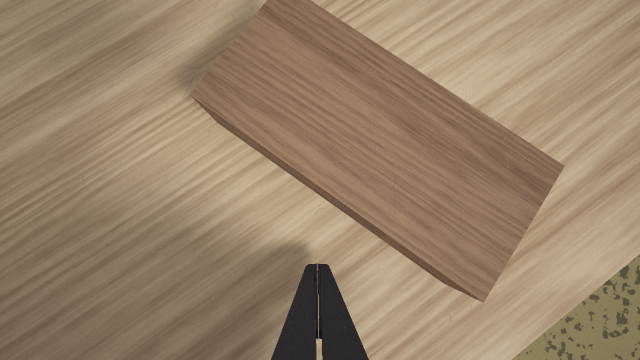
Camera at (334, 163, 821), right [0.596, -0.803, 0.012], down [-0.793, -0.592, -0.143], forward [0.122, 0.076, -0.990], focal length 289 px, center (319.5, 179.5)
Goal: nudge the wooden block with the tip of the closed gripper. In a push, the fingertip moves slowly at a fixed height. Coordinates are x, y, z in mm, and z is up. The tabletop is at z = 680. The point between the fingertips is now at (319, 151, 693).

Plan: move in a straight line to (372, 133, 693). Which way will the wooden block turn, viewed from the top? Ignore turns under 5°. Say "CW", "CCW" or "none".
CCW

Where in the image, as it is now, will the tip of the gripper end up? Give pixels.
(419, 193)

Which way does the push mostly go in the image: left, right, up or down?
right

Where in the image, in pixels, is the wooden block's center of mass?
(367, 141)

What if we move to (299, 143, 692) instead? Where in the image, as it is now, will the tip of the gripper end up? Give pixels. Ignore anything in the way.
(304, 317)

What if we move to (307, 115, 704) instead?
(375, 356)
